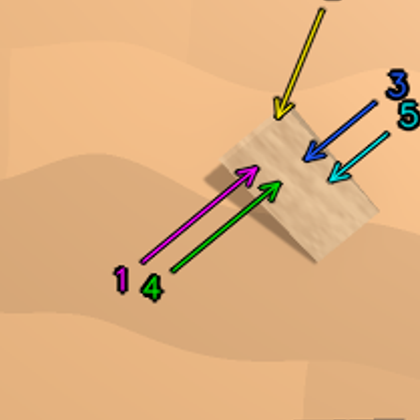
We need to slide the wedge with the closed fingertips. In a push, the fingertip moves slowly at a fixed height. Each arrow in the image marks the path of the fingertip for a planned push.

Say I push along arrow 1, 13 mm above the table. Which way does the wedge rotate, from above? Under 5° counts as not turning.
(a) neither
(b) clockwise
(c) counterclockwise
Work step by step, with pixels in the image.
The push goes from (142, 261) to (255, 168).
In the image, it goes mostly right.
The center of mass is at (291, 171).
The push's line passes above the center of mass.
Pushing right, above the center of mass, turns it clockwise.
Answer: b
